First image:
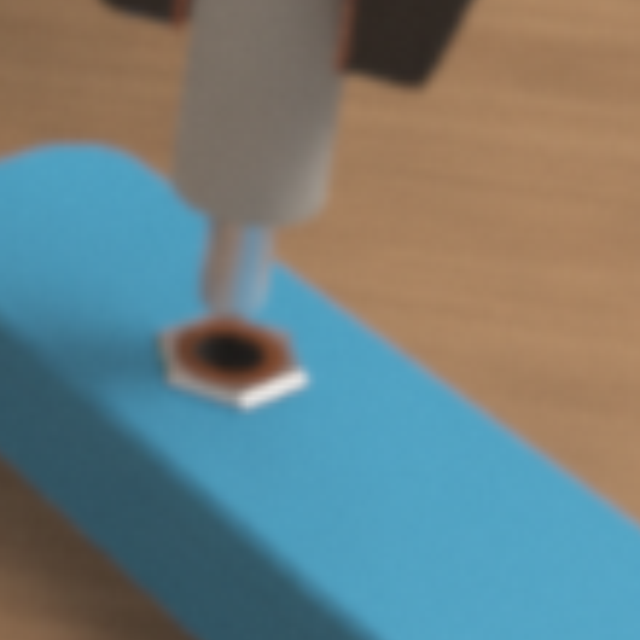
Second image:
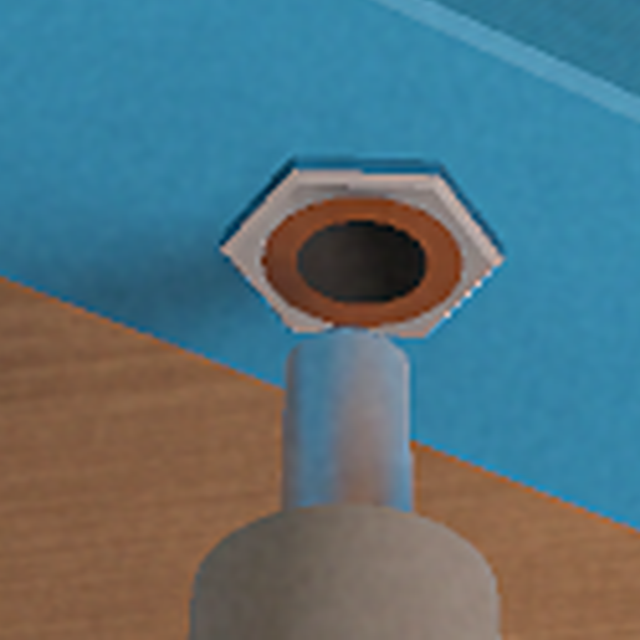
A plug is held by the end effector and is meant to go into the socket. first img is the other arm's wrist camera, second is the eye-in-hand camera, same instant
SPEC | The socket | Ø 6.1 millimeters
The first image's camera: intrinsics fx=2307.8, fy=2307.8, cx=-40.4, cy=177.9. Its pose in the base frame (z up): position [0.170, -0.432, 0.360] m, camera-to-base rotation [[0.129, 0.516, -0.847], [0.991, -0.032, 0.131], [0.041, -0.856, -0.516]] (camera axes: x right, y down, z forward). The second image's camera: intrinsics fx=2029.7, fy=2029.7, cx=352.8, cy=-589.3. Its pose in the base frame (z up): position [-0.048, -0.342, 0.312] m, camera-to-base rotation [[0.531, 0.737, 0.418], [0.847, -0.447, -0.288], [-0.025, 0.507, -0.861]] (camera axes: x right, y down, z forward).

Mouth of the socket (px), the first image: (229, 353)
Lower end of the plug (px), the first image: (228, 305)
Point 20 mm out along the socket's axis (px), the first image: (256, 142)
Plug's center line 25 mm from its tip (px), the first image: (271, 27)
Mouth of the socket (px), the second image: (362, 262)
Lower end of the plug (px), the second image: (346, 353)
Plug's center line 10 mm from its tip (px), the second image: (344, 574)
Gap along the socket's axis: 4.6 mm
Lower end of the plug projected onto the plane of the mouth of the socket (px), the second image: (349, 263)
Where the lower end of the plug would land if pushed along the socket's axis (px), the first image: (222, 351)
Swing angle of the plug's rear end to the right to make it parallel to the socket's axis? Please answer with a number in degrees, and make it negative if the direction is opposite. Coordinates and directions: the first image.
-1.6
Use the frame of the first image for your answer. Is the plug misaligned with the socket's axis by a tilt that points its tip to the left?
Yes
